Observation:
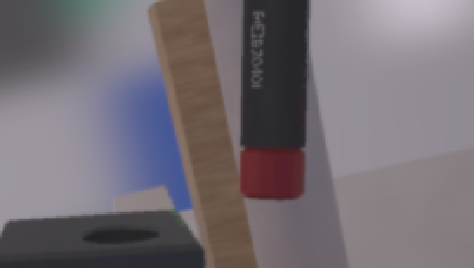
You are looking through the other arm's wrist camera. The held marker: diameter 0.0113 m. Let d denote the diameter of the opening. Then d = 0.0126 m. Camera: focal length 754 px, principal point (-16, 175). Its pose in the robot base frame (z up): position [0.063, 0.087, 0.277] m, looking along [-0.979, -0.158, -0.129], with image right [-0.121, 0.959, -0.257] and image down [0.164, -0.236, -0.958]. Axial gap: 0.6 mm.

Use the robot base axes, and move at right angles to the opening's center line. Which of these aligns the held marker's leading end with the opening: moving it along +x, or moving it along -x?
+x
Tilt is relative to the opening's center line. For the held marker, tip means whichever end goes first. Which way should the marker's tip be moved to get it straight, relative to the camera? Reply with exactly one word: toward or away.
away
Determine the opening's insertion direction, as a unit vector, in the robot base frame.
[0.03, -0.16, -0.99]
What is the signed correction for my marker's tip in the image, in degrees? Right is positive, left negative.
4°
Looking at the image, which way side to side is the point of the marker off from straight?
Left
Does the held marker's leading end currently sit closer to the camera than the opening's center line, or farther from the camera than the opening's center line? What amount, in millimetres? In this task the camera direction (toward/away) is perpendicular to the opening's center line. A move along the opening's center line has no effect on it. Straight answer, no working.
24 mm farther
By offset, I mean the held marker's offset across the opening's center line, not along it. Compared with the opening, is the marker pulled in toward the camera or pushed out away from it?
Pushed out
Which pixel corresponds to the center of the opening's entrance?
(120, 234)
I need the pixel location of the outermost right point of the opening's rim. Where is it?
(159, 232)
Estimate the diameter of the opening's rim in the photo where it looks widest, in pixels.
78
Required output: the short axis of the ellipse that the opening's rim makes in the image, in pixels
16
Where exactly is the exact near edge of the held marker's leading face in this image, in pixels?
(273, 200)
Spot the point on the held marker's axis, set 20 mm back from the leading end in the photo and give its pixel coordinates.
(273, 88)
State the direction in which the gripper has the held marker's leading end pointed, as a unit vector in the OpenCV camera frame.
[0.00, 1.00, 0.08]
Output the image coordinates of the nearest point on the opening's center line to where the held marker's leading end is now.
(120, 230)
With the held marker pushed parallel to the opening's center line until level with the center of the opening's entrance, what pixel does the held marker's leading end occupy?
(271, 201)
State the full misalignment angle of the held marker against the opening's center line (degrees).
6
